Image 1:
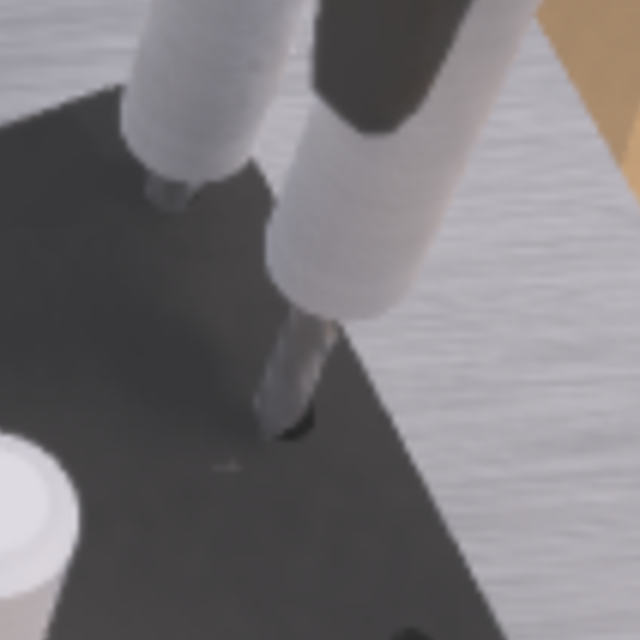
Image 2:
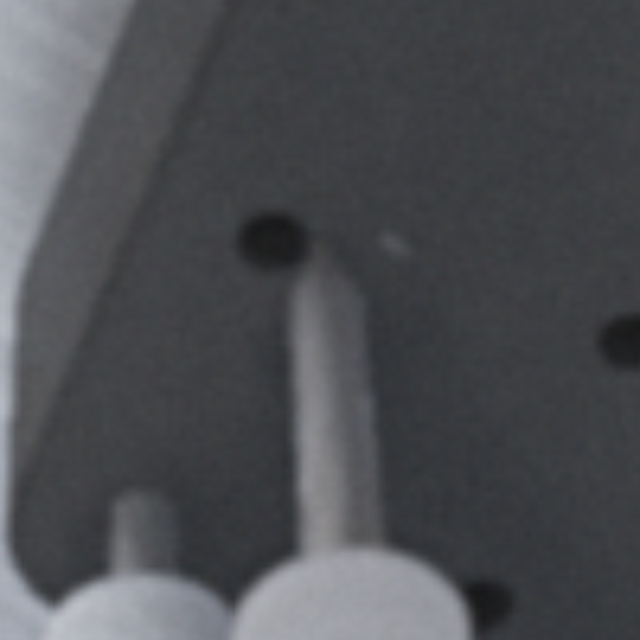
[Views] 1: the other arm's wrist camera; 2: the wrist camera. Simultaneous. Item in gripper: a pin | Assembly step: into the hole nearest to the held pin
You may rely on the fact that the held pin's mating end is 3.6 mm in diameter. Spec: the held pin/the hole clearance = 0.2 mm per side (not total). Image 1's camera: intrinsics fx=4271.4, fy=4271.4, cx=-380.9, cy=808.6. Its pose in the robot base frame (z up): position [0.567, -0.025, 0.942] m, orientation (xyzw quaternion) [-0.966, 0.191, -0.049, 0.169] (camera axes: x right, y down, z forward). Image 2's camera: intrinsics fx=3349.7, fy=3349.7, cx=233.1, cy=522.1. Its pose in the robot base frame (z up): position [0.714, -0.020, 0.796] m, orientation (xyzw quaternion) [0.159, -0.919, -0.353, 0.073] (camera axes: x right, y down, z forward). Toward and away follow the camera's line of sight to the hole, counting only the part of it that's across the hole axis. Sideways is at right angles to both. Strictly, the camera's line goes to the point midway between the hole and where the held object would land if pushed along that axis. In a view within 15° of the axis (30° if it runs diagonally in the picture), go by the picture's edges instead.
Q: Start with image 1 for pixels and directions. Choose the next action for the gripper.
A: Shift the pin 0.9 mm right and 2.3 mm away from the camera. Then guide it straight in.
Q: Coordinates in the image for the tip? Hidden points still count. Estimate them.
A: (266, 436)
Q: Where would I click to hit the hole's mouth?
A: (288, 416)
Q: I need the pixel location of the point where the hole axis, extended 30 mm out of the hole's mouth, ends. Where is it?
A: (367, 223)
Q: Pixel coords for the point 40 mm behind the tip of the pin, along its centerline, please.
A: (372, 176)
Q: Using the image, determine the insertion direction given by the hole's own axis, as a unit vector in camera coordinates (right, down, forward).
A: [-0.03, 0.34, 0.94]
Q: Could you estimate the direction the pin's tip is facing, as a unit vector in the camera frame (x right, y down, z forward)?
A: [-0.03, 0.34, 0.94]
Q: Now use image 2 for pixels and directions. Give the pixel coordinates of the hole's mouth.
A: (273, 241)
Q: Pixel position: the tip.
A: (321, 241)
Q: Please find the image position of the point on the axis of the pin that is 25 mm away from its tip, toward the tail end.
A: (345, 568)
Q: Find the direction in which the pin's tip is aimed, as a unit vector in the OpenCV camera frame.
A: [-0.03, -0.67, 0.74]
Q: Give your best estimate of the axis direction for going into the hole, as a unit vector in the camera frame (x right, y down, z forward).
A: [-0.02, -0.67, 0.74]
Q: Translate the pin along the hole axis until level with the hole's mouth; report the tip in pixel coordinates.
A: (321, 239)
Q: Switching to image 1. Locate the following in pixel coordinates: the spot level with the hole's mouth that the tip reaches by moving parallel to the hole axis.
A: (266, 437)
